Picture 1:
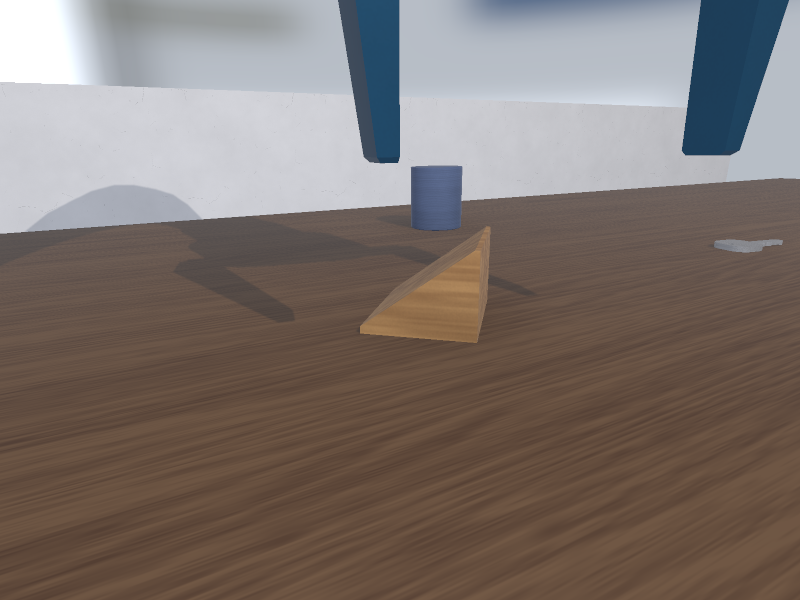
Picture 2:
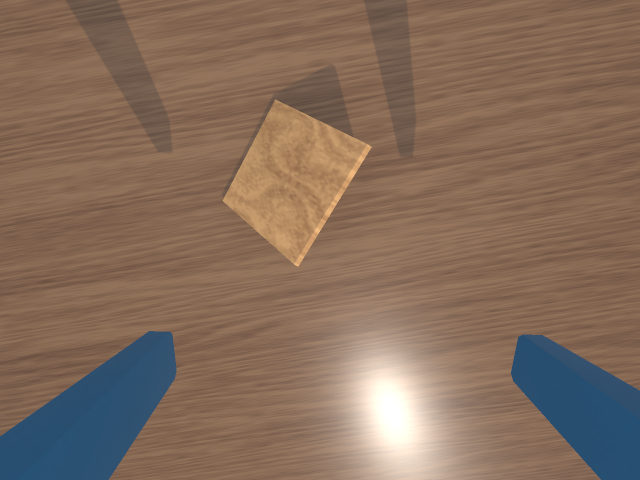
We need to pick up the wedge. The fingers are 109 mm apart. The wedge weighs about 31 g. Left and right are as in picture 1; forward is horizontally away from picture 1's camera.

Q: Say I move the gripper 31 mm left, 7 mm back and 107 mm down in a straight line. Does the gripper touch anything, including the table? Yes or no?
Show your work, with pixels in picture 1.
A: Path of the gripper's tip: (561, 158) to (457, 466)
Height above the table: 67 mm to -40 mm
After 71 mm, a finger hits the table at (315, 381).
Answer: Yes
